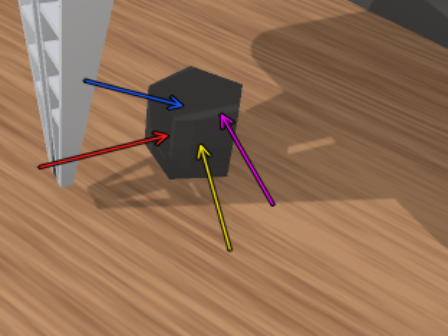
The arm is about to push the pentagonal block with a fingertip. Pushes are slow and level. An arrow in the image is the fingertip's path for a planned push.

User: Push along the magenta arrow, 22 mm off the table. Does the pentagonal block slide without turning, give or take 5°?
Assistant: No.
